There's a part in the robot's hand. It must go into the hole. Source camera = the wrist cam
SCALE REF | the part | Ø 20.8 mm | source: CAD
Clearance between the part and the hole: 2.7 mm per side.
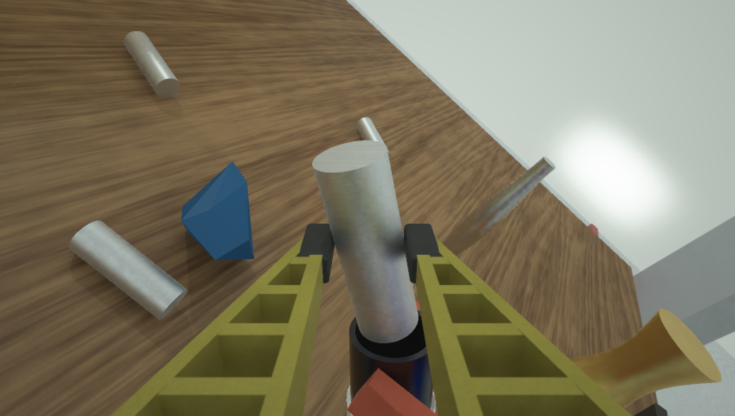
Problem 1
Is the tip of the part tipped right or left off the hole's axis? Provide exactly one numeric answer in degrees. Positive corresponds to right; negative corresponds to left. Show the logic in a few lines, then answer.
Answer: Tip at (388,319)
50 mm back along its center line: (358,192)
If it were straight, that would be at (391,181)
The difference has a component of 32.2 px left
At about 3.44 px/mm, that's 32.2 / 3.44 = 9.4 mm
Its back end leans asin(9.4 / 50) = 11° that way, so its tip points right
So: 11
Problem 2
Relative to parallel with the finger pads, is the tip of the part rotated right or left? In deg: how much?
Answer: Right, 11 deg
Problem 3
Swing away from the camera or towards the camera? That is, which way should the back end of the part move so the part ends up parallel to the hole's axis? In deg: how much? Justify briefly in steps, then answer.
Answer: If it were straight, the part would be seen about 52° from end-on
It's seen about 46° from end-on
Its back end leans 52 - 46 = 6° towards the camera, so its tip points away from the camera
So: Away, 6 deg
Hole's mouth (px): (392,330)
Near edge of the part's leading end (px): (387,342)
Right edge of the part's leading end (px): (418,316)
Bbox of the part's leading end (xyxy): [358, 298, 418, 342]
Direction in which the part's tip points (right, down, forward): [0.20, 0.86, 0.48]
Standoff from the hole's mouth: 4.4 mm
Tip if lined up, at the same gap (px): (393,320)
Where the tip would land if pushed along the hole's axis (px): (387,329)
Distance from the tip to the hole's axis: 1.8 mm
